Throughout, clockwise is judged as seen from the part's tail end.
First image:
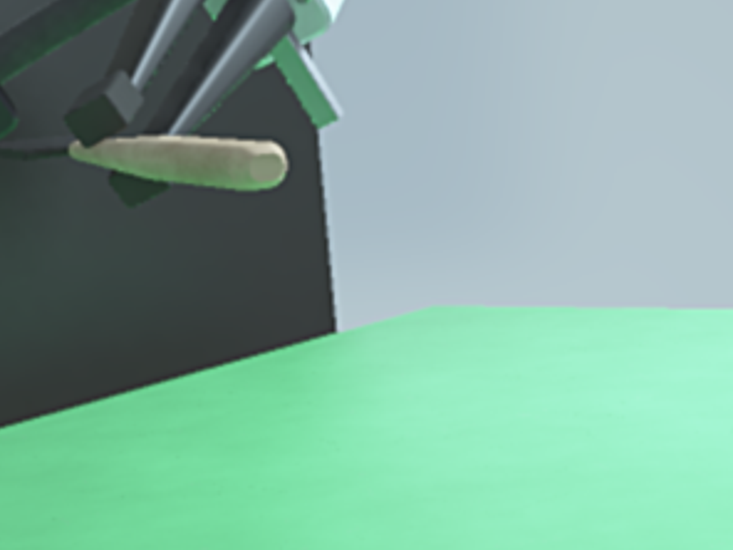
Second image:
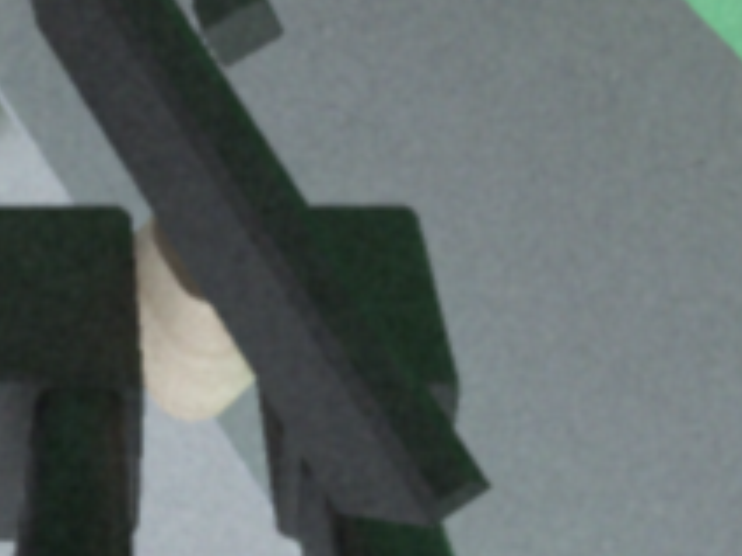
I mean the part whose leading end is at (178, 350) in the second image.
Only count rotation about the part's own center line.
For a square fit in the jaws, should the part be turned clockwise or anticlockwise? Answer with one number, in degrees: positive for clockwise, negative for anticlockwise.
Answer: 31
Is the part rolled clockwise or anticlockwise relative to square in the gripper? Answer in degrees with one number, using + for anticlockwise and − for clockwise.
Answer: 31
